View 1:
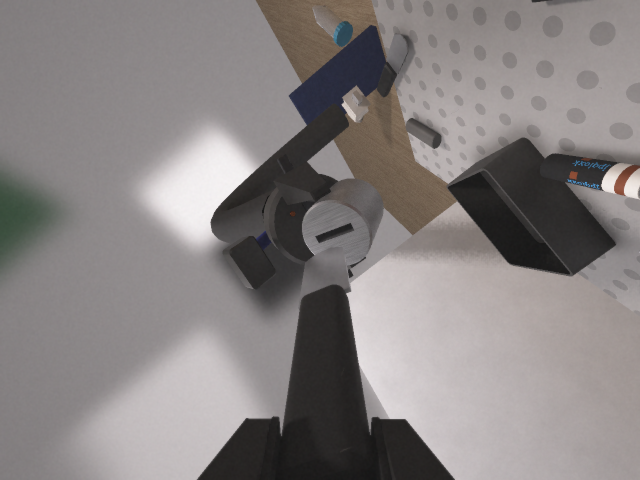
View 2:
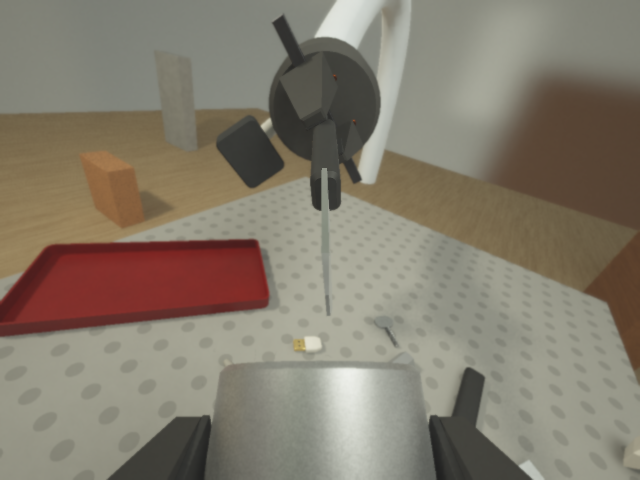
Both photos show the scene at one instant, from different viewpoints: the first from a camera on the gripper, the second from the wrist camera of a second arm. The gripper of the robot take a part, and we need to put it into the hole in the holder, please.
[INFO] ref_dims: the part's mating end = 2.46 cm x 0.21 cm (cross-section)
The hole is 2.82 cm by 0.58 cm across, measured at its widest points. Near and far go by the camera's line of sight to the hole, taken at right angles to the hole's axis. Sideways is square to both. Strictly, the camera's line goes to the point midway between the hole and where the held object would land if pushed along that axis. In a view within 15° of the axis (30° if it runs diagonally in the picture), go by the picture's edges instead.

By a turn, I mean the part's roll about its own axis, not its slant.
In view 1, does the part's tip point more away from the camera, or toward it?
away
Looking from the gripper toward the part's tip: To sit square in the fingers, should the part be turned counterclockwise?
no
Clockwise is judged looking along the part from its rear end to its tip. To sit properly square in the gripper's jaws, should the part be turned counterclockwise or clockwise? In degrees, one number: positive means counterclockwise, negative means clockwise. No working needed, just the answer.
-24.2
